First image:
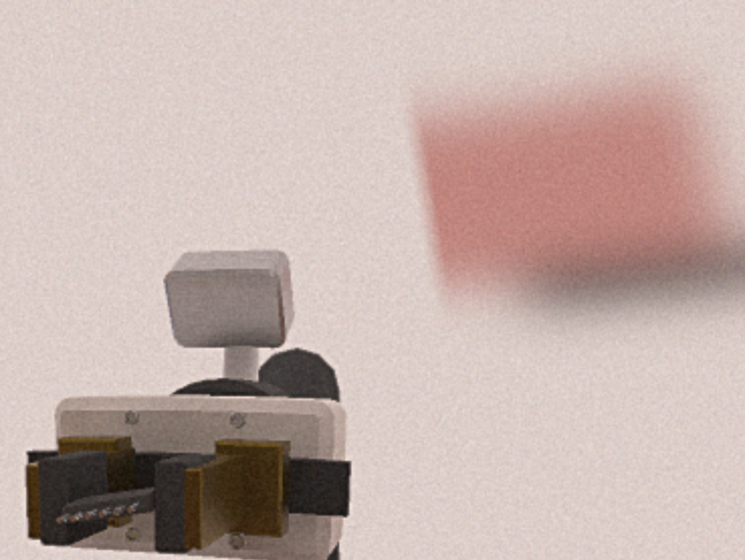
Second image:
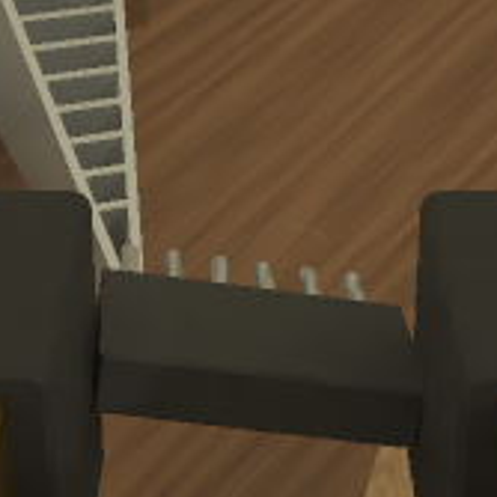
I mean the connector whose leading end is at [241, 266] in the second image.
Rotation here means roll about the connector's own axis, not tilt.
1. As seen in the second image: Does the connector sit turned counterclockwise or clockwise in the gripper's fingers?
clockwise
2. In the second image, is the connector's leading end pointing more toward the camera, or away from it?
away
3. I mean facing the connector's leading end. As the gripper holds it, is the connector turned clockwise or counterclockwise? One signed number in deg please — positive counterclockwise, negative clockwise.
10
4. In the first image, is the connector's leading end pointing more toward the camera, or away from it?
toward
